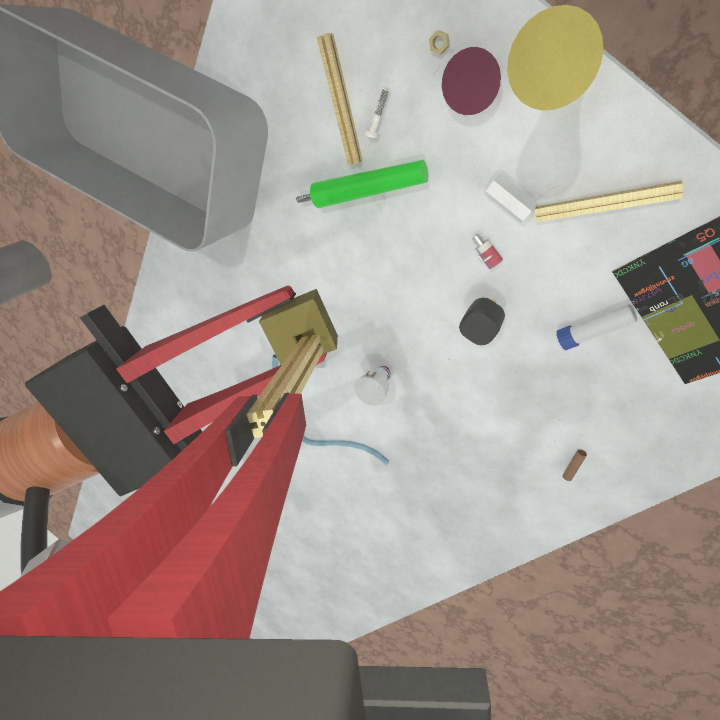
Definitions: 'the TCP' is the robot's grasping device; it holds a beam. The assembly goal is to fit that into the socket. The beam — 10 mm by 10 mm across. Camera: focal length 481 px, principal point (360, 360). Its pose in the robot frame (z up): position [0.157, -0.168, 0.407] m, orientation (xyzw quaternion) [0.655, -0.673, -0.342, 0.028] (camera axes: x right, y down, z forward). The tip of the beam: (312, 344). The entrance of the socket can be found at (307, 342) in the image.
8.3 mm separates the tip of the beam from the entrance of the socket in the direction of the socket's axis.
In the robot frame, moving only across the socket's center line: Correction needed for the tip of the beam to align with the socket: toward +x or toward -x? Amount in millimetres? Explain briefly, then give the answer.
Move to the right ≈ -3.0 mm, along [-0.38, -0.85, -0.37]
Move further from the camera ≈ 2.4 mm, along [-0.92, 0.28, 0.28]
x: -3.0 × -0.38 + 2.4 × -0.92 = -1.1 mm
Answer: 1.1 mm -x
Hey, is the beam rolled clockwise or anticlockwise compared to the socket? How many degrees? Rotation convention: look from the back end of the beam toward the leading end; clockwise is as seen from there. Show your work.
Across its leading end, its midline runs from (304, 345) to (321, 342)
Matched to the socket, that would run from (304, 347) to (320, 341)
So it's rolled about 9° clockwise
Answer: 9° clockwise
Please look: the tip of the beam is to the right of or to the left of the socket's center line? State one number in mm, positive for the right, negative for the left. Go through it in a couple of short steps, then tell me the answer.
Leading end at (312, 344), socket at (307, 342)
Gap along the axis ≈ 8.3 mm
Pushed straight in, it lands at (313, 339)
Its miss has a component of 5.3 px to the right
Scale that way ≈ 1.77 px/mm
Offset = 5.3 / 1.77 = 3.0 mm
Answer: 3.0
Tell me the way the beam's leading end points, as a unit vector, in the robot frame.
[-0.18, 0.34, -0.92]
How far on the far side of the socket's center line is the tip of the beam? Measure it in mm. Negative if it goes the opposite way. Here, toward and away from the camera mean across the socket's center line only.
-2.4
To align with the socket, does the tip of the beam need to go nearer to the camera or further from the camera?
further
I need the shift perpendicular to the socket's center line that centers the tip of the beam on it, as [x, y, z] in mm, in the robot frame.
[-1.1, 3.2, 1.8]
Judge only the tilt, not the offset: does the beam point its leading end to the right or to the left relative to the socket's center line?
right
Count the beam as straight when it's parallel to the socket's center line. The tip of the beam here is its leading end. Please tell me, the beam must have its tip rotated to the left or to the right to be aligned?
To the left.
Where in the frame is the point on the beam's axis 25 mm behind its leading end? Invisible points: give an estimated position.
(303, 359)
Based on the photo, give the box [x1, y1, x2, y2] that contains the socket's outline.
[294, 329, 320, 353]
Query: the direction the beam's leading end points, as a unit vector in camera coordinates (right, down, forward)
[0.10, -0.34, 0.94]
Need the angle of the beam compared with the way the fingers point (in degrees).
0
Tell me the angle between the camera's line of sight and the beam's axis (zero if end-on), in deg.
21
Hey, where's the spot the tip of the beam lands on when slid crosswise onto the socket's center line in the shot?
(306, 347)
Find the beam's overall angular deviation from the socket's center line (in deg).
7
